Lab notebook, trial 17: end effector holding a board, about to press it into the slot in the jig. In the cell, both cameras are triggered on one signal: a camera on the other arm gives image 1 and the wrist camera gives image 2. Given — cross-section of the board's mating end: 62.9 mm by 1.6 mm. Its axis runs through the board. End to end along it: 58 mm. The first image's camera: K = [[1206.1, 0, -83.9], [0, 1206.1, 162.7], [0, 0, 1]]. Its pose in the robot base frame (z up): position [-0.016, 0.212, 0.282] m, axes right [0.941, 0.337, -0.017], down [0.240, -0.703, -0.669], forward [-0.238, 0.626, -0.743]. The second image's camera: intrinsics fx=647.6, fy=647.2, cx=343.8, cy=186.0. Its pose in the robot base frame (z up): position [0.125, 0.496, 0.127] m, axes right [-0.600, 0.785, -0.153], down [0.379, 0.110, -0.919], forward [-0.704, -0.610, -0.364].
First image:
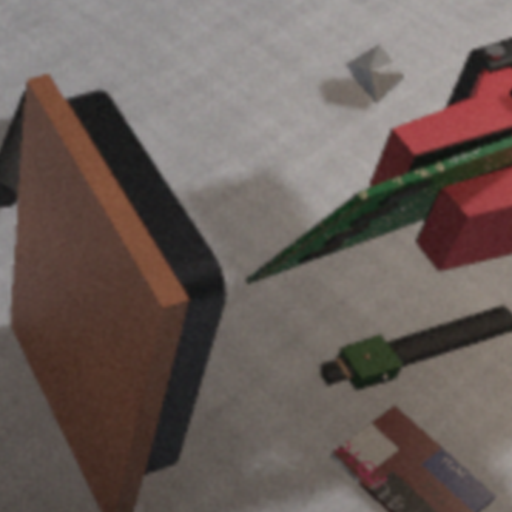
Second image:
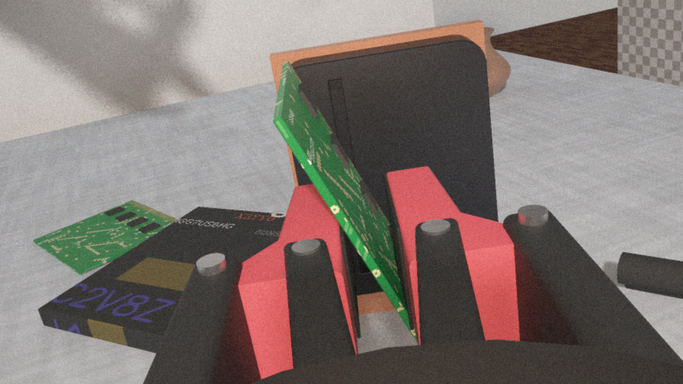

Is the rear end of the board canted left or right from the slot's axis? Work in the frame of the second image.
Right
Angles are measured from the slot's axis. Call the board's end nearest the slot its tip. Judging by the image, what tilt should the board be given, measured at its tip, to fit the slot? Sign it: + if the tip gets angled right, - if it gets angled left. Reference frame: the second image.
2°
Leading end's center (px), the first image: x=296, y=243
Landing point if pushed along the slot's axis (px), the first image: x=174, y=281
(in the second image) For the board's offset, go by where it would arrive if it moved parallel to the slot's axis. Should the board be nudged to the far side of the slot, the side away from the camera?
Yes
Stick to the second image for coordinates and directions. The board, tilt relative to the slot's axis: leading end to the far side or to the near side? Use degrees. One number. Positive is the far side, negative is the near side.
1
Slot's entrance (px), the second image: x=351, y=182
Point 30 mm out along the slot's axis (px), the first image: x=284, y=289
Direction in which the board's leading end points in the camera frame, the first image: [-0.93, 0.30, -0.22]
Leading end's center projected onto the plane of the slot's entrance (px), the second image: x=346, y=133
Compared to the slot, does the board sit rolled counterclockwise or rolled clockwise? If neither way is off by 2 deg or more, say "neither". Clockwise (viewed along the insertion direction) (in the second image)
Counterclockwise
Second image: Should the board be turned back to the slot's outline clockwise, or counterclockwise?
clockwise
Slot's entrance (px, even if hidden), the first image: x=166, y=327
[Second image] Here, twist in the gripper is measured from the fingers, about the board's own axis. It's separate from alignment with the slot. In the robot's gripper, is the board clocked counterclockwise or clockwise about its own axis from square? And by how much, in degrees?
Counterclockwise, 22 deg
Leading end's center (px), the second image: x=350, y=166
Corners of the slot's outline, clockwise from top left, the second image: x=328, y=81, x=340, y=79, x=371, y=272, x=360, y=274
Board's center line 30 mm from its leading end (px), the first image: x=410, y=202
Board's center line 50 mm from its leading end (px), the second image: x=369, y=250
